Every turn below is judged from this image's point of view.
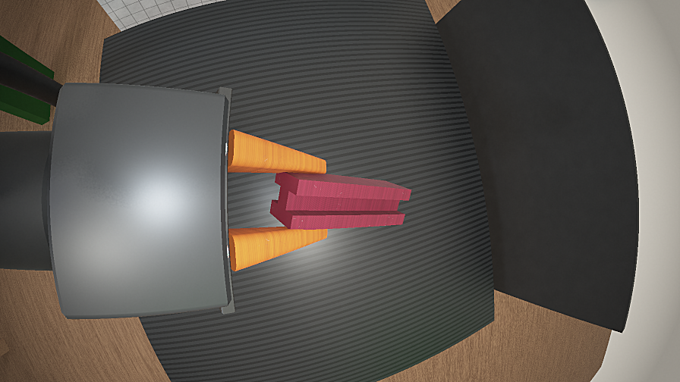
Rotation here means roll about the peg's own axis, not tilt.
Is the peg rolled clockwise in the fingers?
Yes

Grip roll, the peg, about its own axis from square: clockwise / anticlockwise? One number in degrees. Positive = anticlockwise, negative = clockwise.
-17.7
